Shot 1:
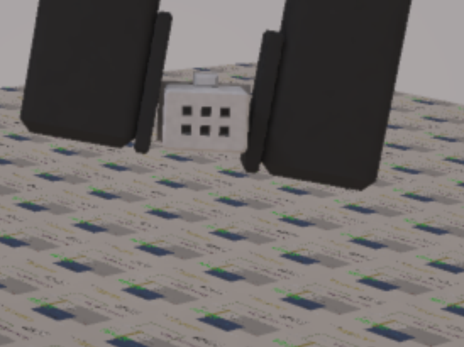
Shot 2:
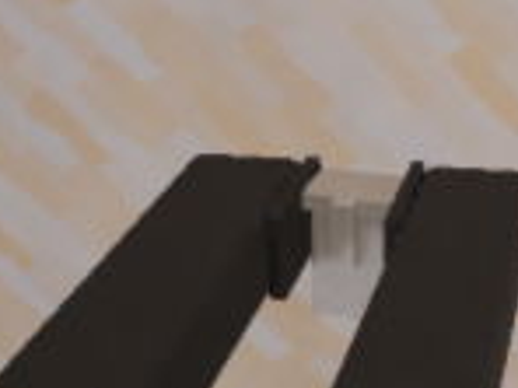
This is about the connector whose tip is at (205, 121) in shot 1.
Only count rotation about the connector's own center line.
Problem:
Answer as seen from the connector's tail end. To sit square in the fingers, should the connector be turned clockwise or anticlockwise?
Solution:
anticlockwise
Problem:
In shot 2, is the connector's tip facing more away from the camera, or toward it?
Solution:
away
